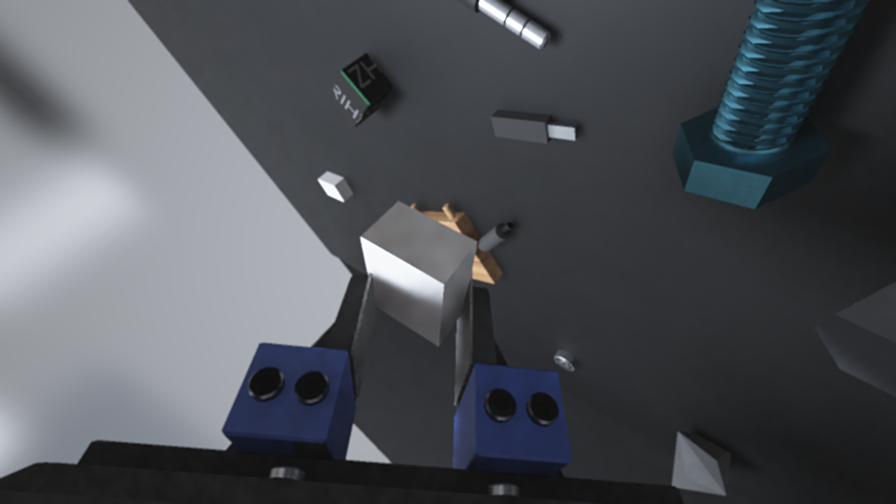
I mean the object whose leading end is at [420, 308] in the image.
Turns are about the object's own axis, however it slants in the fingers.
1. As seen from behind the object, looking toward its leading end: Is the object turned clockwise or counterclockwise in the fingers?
Clockwise
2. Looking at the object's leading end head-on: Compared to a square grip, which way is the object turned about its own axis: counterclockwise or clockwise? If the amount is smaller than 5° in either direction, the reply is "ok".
Counterclockwise
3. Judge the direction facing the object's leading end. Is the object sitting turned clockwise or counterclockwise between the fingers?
Counterclockwise
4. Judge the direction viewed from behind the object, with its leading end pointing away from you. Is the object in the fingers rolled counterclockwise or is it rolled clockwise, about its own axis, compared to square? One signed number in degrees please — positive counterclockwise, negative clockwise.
-29.6
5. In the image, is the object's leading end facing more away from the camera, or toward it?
Away
